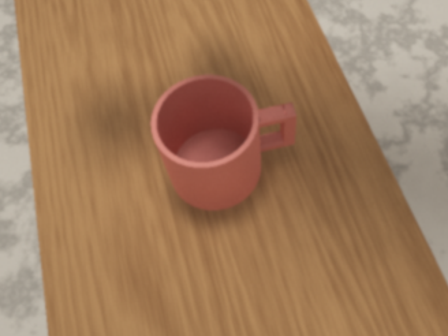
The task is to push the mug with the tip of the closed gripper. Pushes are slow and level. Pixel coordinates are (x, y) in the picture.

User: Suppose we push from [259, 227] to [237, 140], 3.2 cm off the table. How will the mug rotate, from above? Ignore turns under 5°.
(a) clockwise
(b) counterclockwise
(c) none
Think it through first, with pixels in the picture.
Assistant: In the picture, it goes mostly up.
The center of mass is at [219, 146].
The push's line passes right of the center of mass.
Pushing up, right of the center of mass, turns it counterclockwise.
Answer: b
